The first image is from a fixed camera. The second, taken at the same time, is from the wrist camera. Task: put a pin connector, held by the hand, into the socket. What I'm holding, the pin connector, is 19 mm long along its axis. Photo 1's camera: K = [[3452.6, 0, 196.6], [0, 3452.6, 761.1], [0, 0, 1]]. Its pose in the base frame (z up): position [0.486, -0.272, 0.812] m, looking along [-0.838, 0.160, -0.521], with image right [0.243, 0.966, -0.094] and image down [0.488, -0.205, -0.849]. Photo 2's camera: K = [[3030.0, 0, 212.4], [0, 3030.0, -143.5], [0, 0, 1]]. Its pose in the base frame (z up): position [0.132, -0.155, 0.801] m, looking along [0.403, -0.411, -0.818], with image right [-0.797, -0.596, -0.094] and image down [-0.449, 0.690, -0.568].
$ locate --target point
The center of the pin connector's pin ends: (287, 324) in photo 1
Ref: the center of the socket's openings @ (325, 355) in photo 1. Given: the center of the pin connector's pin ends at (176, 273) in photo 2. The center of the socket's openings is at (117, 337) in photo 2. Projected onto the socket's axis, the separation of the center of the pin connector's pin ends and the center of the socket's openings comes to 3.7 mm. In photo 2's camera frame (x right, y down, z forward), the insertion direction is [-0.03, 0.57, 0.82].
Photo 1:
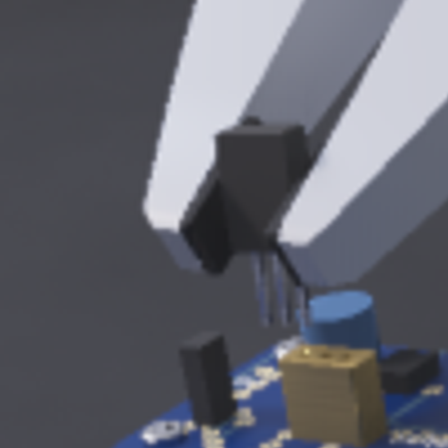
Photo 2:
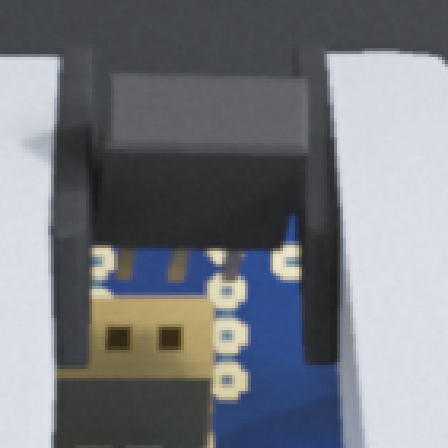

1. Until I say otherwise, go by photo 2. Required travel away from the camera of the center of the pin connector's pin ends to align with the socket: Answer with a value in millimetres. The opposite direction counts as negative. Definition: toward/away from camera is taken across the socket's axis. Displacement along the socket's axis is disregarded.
-1.6
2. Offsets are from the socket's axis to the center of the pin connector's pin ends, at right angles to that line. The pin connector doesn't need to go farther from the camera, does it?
No, it doesn't.
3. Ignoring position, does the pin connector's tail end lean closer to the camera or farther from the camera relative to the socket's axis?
closer
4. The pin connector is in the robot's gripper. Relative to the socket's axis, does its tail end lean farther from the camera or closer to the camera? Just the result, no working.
closer
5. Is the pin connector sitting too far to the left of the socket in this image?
No
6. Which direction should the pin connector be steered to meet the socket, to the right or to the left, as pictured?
It should be steered to the left.
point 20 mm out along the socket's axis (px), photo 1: (290, 162)
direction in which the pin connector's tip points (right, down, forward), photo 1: [0.15, 0.93, 0.34]
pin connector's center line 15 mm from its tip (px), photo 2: (199, 152)
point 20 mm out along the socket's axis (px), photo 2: (117, 133)
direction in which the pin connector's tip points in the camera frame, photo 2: [-0.08, 0.47, 0.88]
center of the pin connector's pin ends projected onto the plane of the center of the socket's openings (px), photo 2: (175, 308)
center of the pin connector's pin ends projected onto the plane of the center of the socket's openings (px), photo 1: (294, 359)
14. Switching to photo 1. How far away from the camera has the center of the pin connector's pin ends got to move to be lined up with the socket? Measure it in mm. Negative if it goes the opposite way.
-0.7
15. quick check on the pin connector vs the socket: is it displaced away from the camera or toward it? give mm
away from the camera, 0.7 mm
